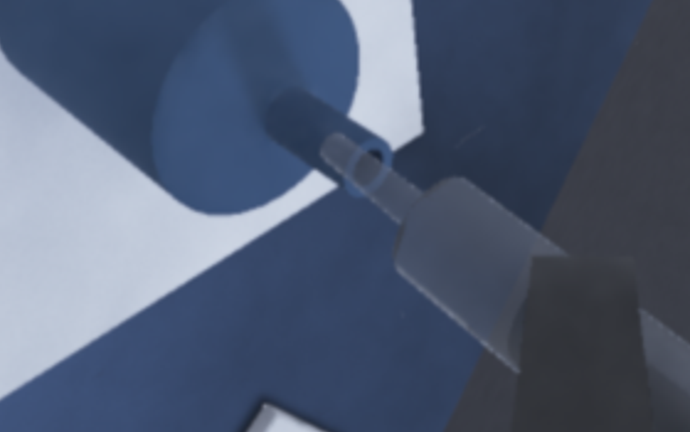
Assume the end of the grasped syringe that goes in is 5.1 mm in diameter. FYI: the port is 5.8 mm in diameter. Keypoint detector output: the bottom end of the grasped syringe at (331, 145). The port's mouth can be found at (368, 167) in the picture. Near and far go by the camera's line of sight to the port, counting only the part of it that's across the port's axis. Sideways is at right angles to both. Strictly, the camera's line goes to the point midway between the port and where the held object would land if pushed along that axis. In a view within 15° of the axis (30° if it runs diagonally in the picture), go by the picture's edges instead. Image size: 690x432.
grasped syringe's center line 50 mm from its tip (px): (596, 354)
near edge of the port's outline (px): (358, 160)
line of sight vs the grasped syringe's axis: 52°
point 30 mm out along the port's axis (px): (513, 262)

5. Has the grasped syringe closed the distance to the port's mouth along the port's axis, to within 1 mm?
yes
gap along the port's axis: 0.3 mm
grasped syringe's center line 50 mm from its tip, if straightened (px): (599, 321)
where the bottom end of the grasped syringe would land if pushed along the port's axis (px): (330, 144)

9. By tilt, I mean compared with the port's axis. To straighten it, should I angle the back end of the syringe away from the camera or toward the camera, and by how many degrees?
Toward the camera, 4 degrees

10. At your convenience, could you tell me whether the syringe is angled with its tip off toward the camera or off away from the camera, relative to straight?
Toward

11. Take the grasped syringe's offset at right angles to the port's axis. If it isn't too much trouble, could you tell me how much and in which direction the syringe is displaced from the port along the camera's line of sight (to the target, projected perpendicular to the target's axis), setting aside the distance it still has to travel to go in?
9.8 mm toward the camera

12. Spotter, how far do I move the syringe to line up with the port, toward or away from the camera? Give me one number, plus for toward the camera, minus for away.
-9.8 mm

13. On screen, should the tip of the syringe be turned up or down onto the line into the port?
down

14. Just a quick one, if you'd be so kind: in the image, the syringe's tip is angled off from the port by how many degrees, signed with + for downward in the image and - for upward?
-4°
